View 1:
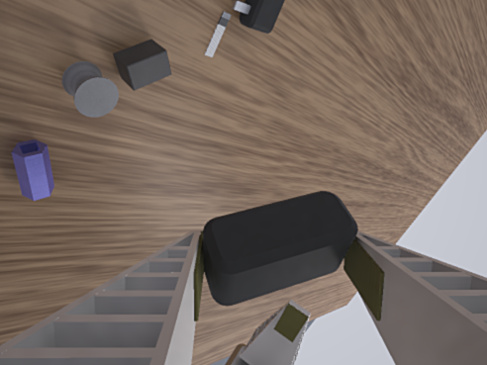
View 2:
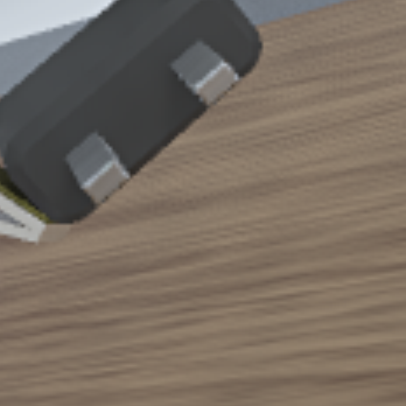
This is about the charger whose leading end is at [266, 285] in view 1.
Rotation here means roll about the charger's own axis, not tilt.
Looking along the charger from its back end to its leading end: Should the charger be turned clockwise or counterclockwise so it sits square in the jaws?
Clockwise
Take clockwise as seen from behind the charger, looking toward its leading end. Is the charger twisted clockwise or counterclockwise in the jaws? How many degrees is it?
18° counterclockwise
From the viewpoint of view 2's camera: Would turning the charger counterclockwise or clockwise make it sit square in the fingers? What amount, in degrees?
18° counterclockwise
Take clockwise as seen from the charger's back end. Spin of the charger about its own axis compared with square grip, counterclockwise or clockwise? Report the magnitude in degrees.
18° counterclockwise
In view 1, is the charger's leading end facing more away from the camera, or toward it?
Away
